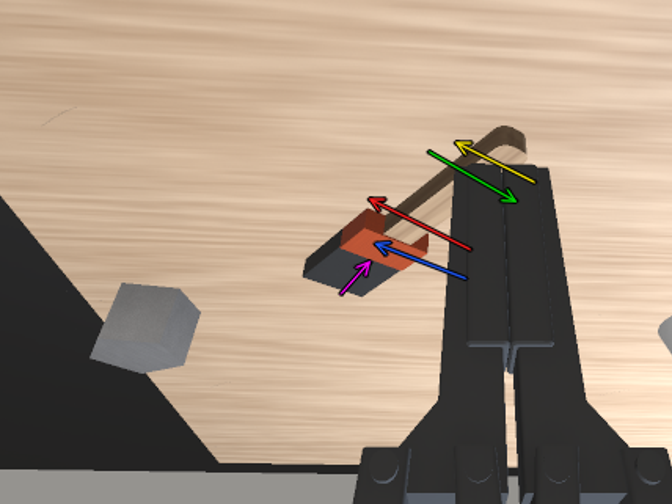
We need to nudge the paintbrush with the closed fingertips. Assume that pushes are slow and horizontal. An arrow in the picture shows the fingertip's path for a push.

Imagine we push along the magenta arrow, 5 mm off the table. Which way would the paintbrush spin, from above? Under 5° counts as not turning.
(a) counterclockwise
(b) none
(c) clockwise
b
